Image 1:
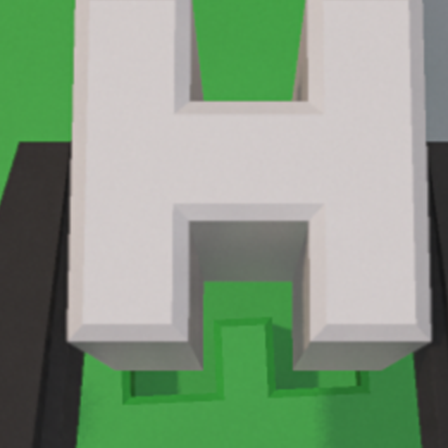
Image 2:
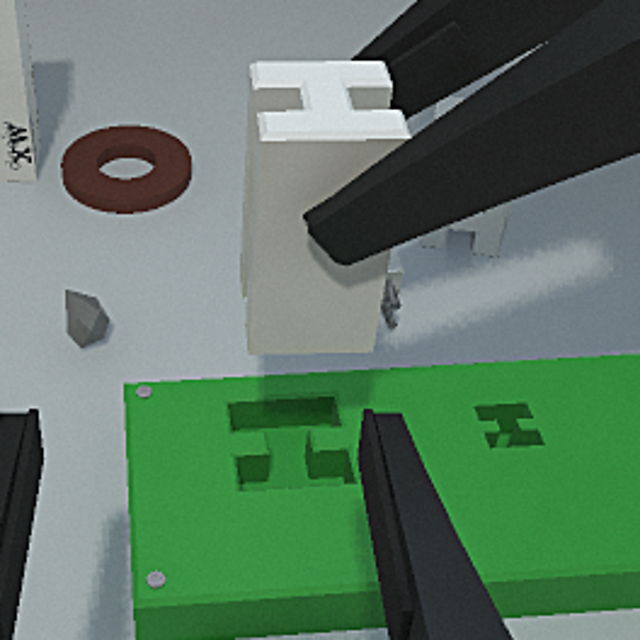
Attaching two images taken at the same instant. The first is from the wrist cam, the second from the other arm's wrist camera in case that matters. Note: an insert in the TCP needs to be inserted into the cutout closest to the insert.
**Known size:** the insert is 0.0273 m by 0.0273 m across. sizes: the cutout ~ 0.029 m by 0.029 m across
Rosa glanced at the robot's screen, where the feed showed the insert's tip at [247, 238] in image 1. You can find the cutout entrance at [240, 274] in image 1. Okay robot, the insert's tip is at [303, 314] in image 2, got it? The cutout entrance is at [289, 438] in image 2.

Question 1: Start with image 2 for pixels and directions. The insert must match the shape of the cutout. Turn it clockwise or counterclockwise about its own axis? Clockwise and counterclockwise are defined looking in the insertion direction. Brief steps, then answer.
Across its tip, its midline runs from [248, 315] to [356, 313]
Matched to the cutout, that would run from [249, 317] to [356, 311]
So it's rolled about 3° clockwise
=> counterclockwise
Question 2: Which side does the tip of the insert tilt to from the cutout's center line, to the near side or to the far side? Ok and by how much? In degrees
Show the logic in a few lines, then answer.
If it were straight, the insert would be seen about 47° from end-on
It's seen about 47° from end-on
Its rear end leans 47 - 47 = 0°
=> 0 deg
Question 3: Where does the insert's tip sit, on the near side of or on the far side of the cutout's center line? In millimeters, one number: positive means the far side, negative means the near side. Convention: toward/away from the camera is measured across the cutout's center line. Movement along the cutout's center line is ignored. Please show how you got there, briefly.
Tip at [303, 314], cutout at [289, 438]
Gap along the axis ≈ 42.8 mm
Pushed straight in, it lands at [289, 436]
Its miss has a component of 2.6 px to the far side
Scale that way ≈ 2.99 px/mm
Offset = 2.6 / 2.99 = 0.9 mm
=> 0.9
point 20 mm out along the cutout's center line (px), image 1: [240, 258]
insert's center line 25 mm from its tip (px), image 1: [248, 209]
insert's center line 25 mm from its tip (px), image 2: [312, 228]
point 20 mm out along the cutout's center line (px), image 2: [295, 385]
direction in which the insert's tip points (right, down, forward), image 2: [-0.01, 0.73, 0.68]
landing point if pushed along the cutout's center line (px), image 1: [247, 274]
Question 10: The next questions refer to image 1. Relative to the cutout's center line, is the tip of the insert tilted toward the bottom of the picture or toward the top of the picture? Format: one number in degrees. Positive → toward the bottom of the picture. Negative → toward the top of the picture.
0
